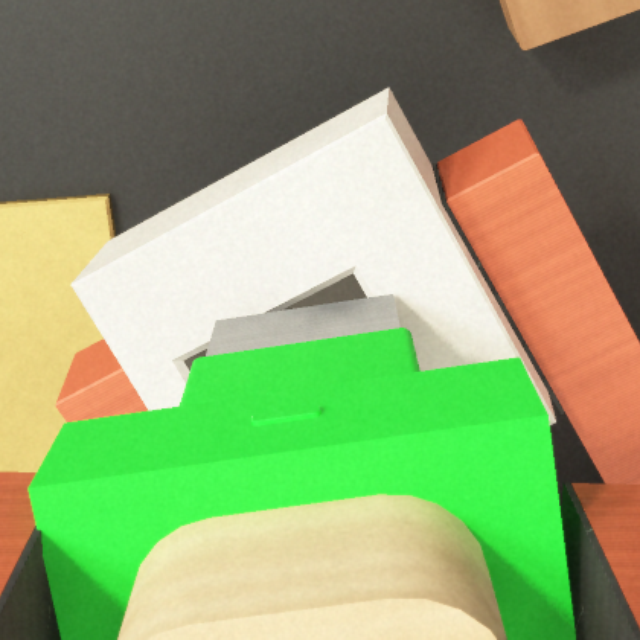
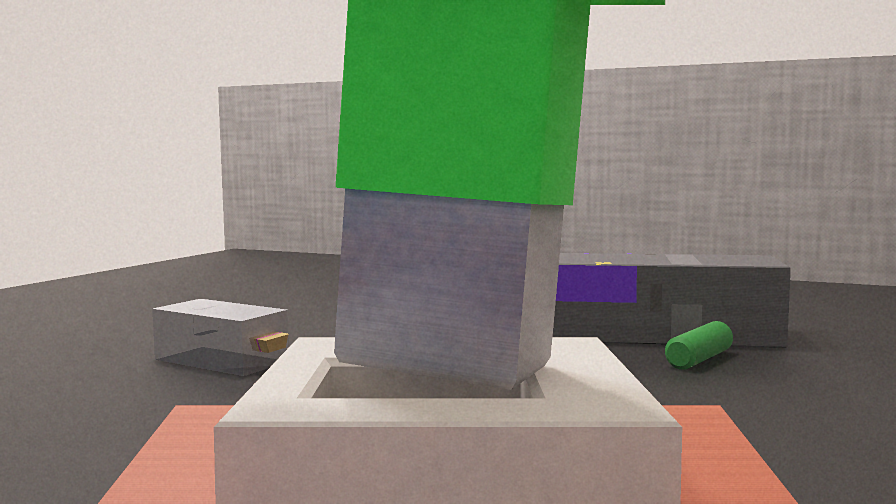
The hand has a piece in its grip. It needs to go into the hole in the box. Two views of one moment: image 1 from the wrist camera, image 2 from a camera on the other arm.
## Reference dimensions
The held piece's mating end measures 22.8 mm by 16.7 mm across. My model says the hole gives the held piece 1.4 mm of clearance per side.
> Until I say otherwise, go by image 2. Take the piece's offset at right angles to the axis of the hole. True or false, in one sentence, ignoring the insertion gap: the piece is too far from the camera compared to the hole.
True, it is too far from the camera.
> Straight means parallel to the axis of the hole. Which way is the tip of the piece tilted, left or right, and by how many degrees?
Left, 4 degrees
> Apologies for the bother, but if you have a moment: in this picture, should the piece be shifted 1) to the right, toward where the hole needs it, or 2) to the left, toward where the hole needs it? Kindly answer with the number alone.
2
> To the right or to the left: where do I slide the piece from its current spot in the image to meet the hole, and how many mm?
To the left, 3 mm
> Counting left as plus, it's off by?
-3 mm
